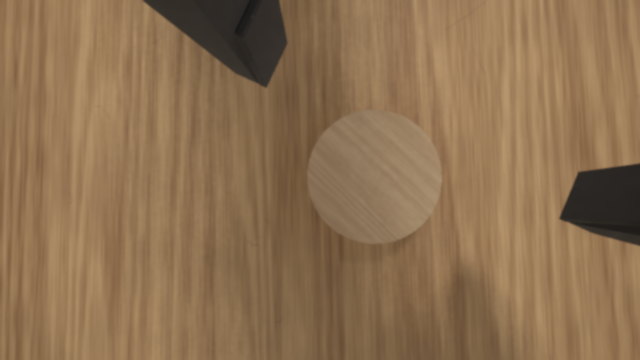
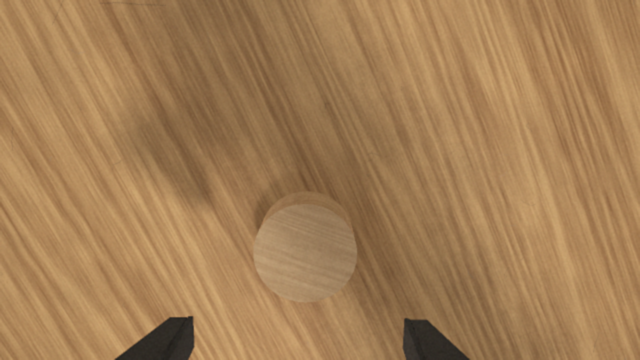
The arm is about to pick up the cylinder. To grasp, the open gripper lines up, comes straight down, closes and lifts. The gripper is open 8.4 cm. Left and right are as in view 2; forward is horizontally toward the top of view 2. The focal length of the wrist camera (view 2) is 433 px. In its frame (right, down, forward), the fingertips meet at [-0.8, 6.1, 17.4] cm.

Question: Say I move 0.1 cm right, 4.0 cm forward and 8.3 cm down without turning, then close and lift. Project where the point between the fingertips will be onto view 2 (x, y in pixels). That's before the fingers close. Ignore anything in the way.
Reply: [306, 189]

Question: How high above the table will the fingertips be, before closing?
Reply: 1.1 cm

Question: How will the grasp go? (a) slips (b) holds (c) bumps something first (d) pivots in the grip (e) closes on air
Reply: a

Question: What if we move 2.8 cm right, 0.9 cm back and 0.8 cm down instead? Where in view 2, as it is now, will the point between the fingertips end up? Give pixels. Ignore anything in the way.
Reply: [365, 341]

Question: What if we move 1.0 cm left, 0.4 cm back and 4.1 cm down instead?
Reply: [282, 294]
